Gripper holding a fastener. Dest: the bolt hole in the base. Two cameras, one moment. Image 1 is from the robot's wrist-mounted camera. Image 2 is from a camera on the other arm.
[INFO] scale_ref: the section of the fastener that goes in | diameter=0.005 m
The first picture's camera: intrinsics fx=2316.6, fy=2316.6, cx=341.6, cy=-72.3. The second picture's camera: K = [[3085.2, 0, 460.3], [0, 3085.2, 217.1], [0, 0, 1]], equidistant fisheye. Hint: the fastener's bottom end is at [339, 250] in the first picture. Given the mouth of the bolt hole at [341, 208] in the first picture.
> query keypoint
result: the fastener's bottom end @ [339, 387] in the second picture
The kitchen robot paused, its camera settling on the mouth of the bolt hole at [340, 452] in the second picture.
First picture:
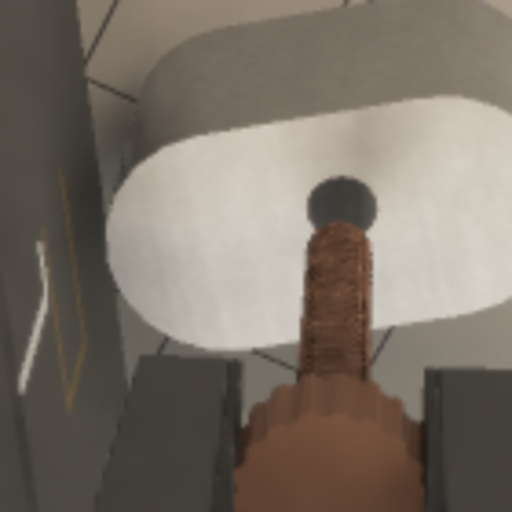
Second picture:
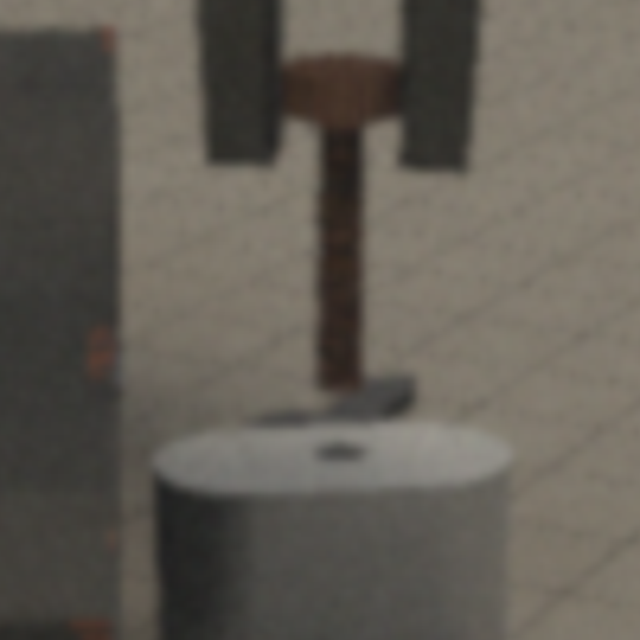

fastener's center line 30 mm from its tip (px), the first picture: [329, 481]
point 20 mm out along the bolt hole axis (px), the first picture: [337, 341]
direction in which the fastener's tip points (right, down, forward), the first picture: [0.02, -0.34, 0.94]
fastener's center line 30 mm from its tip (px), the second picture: [341, 85]
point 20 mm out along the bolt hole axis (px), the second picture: [341, 255]
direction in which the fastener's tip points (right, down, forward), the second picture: [-0.02, 0.96, 0.26]
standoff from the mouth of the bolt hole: 6.7 mm
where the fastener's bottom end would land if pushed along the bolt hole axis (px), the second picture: [339, 452]
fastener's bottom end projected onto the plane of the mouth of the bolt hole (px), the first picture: [340, 209]

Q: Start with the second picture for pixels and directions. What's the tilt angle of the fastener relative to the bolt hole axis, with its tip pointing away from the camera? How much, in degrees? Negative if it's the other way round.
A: 0

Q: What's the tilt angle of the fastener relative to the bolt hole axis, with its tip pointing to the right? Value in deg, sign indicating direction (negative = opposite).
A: 0

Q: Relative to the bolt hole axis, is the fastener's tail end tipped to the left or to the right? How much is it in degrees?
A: 0°

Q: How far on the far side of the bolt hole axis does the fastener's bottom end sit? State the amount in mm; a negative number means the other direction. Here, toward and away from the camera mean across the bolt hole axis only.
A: 0.0
